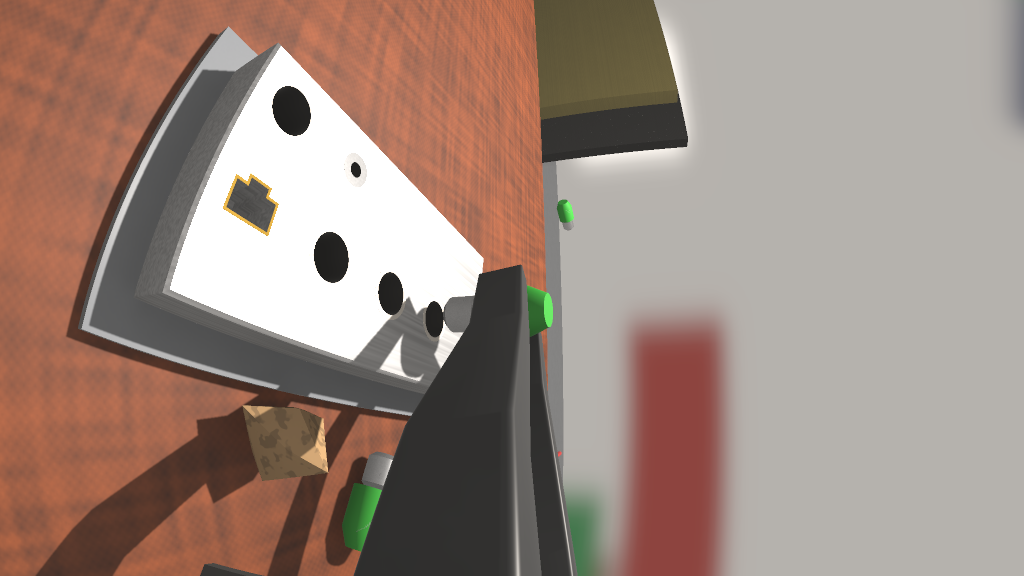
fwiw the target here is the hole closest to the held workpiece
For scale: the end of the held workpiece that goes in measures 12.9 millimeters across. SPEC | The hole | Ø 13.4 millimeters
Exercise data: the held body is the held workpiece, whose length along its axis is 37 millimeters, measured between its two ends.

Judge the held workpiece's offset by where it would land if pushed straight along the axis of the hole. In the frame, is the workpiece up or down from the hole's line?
It's up from the line in the frame.
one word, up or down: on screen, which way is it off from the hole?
up
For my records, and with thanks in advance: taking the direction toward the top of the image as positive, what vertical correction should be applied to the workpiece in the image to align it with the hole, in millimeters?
-1.4 mm
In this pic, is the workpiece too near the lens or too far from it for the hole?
Too far
